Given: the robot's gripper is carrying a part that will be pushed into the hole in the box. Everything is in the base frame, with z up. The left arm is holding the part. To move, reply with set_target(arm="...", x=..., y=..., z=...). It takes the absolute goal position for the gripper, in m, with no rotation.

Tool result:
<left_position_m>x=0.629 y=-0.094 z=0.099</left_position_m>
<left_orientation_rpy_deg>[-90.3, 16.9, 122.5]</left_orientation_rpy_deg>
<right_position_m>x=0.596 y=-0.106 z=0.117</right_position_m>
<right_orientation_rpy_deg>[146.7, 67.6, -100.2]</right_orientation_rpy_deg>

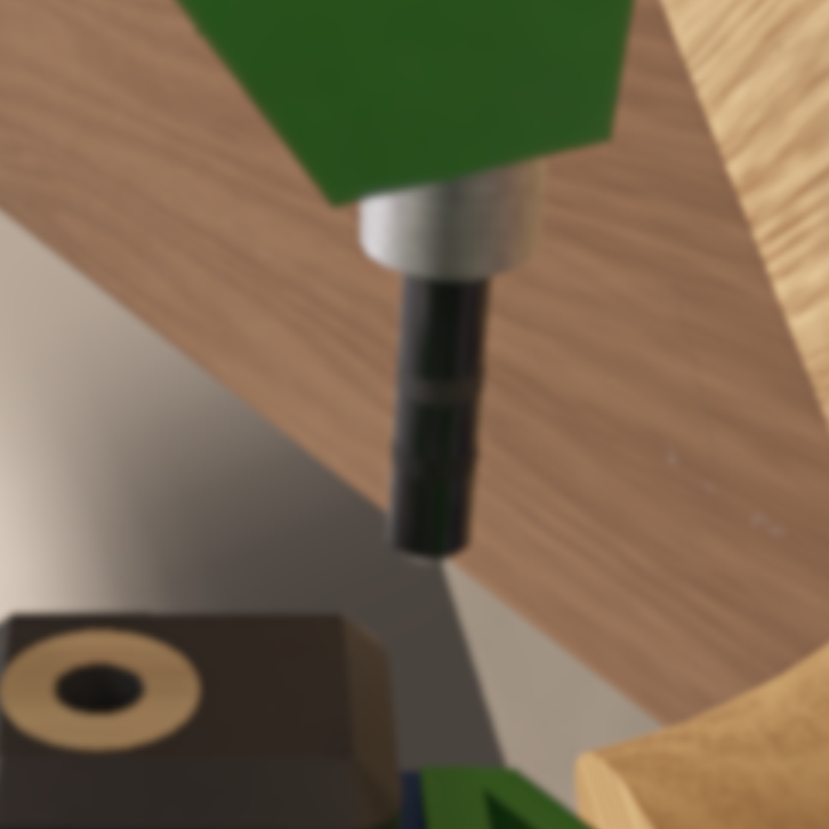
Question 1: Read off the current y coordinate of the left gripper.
-0.094
